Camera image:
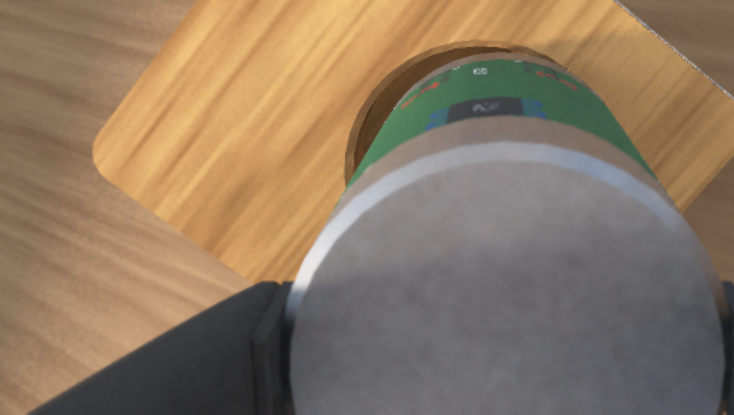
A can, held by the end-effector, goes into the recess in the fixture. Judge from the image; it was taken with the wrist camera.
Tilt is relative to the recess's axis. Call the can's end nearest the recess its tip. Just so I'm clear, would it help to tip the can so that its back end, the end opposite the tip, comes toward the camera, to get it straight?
No

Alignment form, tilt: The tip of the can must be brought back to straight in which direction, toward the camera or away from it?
The tip must be brought back 3° toward the camera.

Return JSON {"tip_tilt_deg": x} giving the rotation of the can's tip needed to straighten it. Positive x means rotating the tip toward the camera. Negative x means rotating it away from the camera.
{"tip_tilt_deg": 3}

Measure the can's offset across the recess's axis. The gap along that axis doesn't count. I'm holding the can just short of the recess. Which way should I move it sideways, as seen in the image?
Left.

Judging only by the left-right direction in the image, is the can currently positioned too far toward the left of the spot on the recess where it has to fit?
No
